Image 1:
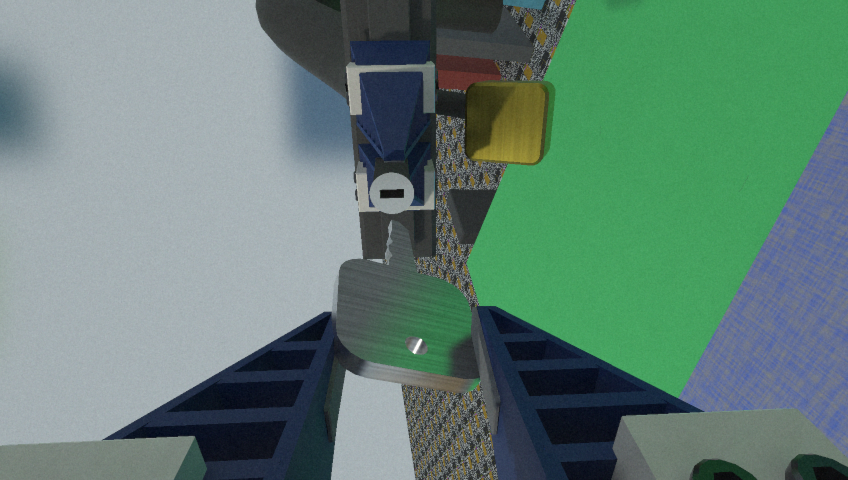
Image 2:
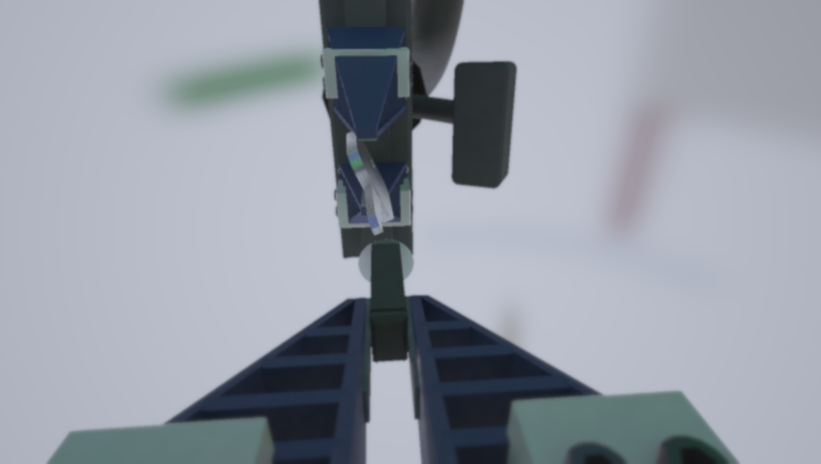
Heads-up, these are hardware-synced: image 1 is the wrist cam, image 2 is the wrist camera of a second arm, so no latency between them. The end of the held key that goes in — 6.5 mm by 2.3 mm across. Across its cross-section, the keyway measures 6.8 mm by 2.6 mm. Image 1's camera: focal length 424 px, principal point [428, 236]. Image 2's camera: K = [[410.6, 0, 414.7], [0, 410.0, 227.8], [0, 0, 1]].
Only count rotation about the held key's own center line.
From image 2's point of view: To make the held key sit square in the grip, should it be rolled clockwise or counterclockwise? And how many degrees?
23° clockwise
